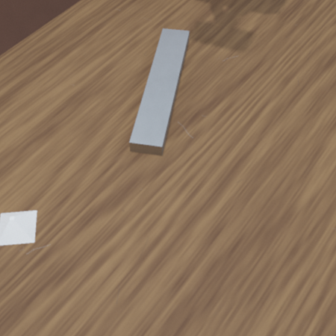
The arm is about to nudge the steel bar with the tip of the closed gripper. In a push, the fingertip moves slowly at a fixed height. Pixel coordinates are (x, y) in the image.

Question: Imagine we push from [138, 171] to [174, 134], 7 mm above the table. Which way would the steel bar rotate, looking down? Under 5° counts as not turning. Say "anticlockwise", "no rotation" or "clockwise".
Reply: anticlockwise
